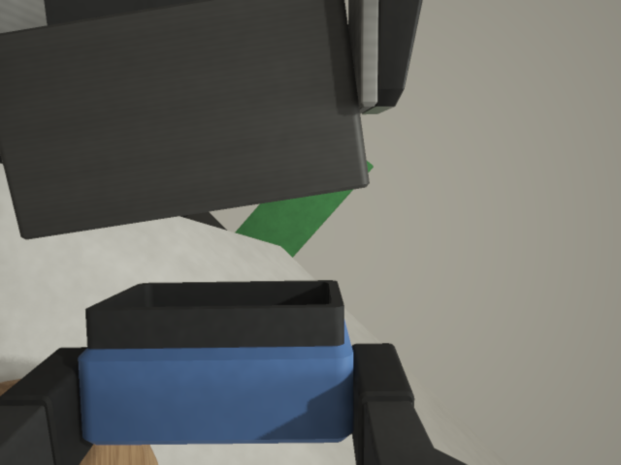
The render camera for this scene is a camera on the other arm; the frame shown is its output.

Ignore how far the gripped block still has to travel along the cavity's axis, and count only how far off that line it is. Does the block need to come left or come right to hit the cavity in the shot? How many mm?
Right, 1.9 mm

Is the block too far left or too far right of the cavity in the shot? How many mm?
Left, 1.9 mm

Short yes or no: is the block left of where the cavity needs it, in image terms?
Yes

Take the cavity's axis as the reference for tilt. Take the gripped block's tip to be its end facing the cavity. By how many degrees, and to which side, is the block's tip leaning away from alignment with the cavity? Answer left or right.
8 degrees, right

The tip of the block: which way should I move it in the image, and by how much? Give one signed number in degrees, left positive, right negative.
8°

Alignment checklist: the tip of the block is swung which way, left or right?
right

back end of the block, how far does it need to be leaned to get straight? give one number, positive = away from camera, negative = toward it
+2°

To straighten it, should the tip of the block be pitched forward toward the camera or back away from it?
The tip should be pitched forward toward the camera.

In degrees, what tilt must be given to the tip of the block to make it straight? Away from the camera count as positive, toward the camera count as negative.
-2°

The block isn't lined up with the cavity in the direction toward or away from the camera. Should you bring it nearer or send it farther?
Farther

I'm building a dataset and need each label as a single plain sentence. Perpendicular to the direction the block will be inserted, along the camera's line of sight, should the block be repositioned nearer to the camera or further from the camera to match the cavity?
It should be repositioned further from the camera.

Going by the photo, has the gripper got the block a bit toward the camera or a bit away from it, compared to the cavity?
A bit toward the camera, 29.5 mm.
